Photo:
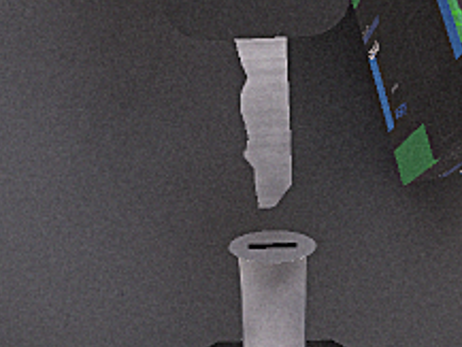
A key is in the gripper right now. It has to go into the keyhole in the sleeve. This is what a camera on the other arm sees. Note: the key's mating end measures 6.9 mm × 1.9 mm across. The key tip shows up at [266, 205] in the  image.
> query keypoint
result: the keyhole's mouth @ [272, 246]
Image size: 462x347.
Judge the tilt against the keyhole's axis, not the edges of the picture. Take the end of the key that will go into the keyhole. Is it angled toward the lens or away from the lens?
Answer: Toward the lens

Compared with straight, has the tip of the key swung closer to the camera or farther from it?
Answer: closer

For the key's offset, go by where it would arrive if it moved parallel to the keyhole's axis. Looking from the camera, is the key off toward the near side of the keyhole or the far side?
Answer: Near side

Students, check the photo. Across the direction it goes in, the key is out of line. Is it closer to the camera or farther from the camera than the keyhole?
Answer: Closer

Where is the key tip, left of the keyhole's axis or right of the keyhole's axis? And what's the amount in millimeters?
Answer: Left, 1 mm

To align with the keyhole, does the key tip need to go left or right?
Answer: Right

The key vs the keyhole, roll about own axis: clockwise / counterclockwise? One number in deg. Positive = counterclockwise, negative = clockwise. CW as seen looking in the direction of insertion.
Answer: 4

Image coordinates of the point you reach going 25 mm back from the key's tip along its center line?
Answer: [257, 15]

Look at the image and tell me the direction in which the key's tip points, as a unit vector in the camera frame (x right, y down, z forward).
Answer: [0.06, 0.97, 0.25]

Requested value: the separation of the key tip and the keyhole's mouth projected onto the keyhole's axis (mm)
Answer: 10 mm

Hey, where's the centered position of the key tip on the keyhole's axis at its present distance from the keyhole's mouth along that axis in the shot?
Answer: [270, 184]

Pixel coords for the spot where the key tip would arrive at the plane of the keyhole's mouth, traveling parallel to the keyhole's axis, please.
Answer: [268, 272]
